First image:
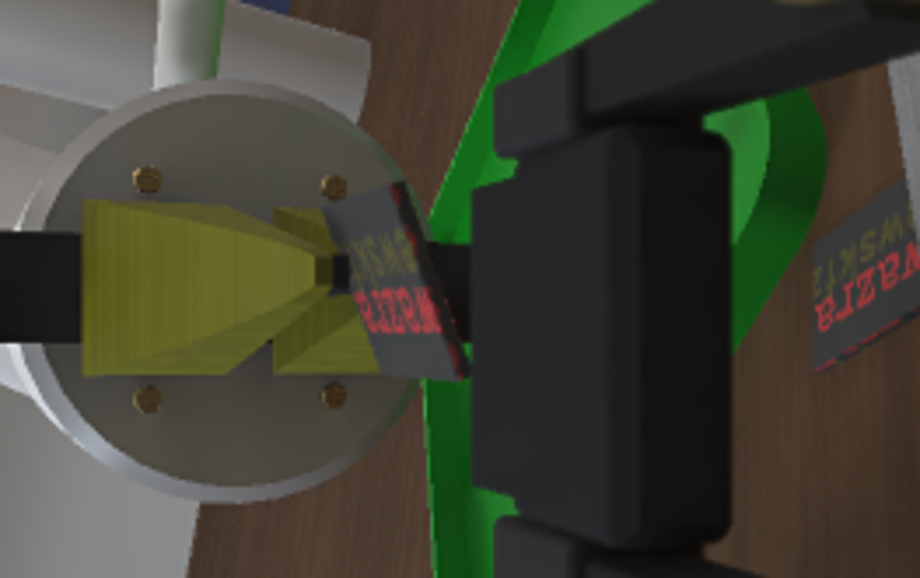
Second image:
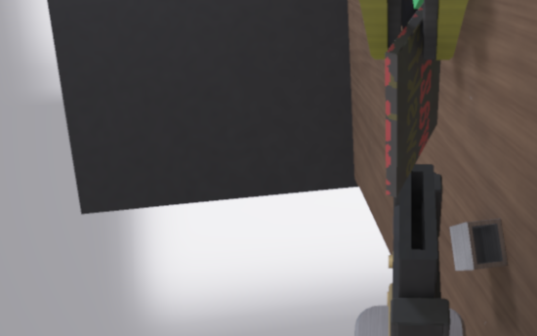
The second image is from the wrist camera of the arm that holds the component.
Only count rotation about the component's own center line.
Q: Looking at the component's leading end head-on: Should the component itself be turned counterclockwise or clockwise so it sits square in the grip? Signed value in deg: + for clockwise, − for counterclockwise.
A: 21

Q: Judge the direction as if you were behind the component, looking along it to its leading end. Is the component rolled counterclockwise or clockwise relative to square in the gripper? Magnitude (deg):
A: 21 degrees clockwise
